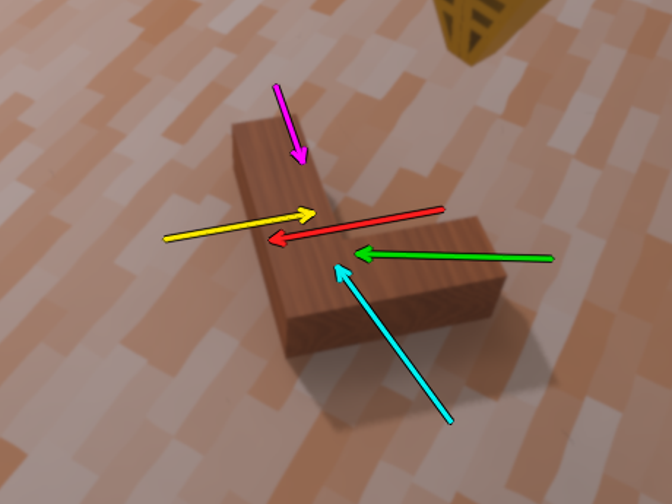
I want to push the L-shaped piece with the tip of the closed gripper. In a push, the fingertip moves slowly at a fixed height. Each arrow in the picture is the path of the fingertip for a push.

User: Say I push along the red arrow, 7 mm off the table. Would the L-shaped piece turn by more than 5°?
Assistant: Yes.
